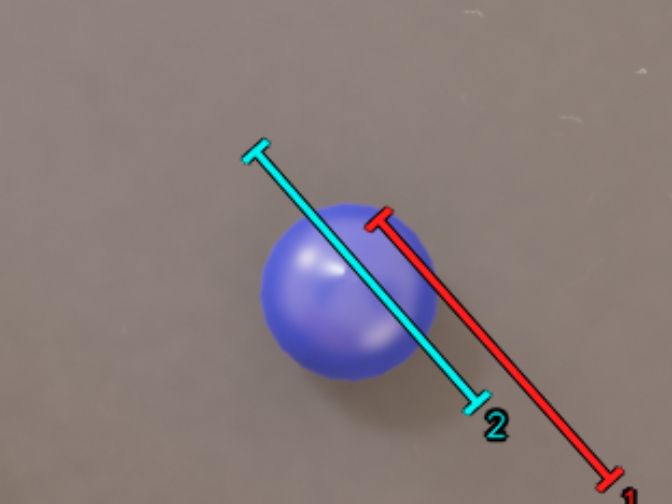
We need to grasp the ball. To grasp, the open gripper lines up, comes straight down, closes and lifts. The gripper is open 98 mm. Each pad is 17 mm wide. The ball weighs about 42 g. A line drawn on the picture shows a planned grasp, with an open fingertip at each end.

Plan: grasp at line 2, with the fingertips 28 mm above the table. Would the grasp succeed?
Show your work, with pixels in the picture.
Open fingertips: [255, 151] and [477, 402]
Way in: clear.
The fingers overlap it by 23 mm from their tips.
Width at the pads: 50 mm
Once gripped, the pads press on it about 10° from head-on.
Weight: about 42 g
Center of mass: [349, 292], 6 mm horizontally from the middle of where it's gripped
The pads can hold that.
Answer: Yes.
